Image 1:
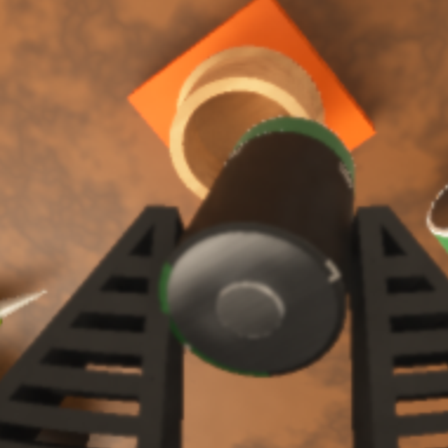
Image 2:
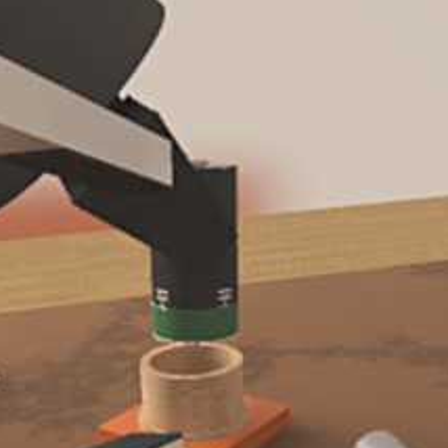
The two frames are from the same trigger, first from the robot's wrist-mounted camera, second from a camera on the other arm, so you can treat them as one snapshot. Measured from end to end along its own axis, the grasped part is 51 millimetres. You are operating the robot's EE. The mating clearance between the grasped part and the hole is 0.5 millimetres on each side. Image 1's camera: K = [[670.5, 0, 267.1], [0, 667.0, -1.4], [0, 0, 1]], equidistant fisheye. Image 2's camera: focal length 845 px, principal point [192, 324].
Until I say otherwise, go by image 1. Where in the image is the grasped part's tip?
[291, 175]
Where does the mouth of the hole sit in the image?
[241, 147]
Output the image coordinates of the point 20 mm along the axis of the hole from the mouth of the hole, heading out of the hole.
[231, 186]
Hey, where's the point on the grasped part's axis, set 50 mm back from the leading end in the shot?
[250, 307]
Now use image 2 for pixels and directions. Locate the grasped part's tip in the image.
[195, 333]
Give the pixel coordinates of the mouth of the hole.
[191, 359]
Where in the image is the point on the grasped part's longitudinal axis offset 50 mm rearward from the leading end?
[192, 165]
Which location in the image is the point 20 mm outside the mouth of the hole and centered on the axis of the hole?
[187, 299]
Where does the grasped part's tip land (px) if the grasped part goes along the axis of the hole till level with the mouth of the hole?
[198, 372]
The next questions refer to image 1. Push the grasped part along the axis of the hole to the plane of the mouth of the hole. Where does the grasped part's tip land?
[293, 151]
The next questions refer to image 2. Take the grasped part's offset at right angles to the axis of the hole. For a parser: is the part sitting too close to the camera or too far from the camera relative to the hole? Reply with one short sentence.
It is too close to the camera.
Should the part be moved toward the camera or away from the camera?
away from the camera
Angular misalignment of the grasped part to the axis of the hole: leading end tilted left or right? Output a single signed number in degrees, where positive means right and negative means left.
-2
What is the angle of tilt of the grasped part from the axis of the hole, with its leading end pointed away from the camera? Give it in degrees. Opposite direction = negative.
-5
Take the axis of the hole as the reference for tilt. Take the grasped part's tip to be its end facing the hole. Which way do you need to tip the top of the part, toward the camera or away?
toward
